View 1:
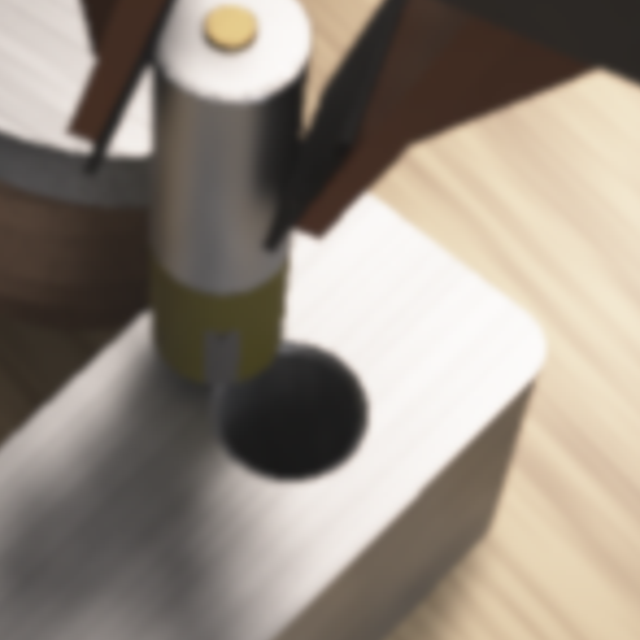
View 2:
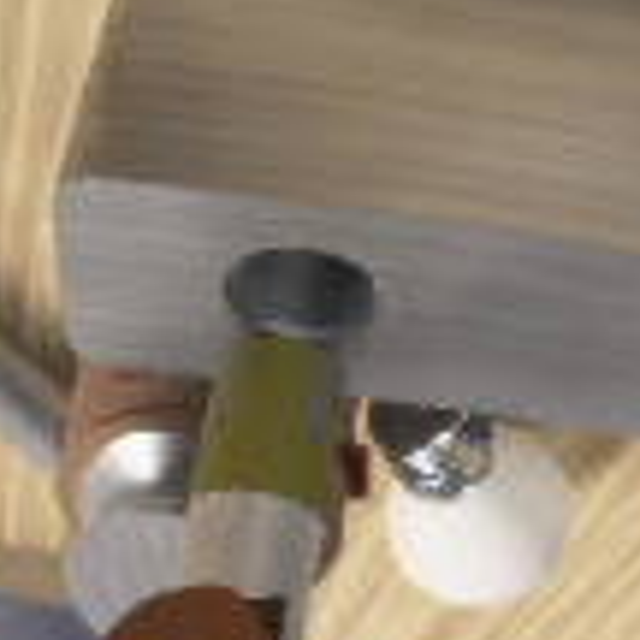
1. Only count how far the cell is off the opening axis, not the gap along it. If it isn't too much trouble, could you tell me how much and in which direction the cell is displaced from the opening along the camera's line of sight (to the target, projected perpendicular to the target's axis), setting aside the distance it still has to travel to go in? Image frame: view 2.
12 mm away from the camera
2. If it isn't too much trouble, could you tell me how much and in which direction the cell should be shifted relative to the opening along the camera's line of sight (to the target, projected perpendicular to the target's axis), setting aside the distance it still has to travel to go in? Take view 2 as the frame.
12 mm toward the camera
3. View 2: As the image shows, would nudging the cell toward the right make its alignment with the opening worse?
No
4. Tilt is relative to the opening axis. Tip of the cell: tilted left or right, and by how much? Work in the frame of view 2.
Right by 1.7°
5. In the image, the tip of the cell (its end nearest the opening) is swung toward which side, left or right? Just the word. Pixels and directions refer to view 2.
right
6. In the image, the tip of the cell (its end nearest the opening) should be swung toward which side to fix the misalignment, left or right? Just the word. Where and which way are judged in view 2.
left
